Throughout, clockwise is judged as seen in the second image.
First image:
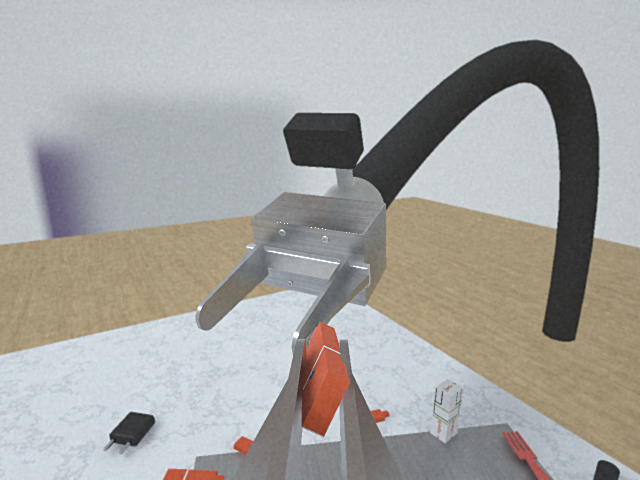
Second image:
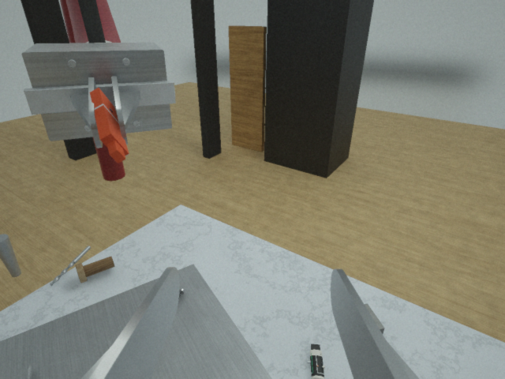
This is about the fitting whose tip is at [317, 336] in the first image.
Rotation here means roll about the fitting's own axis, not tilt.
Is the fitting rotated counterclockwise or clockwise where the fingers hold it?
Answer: Counterclockwise
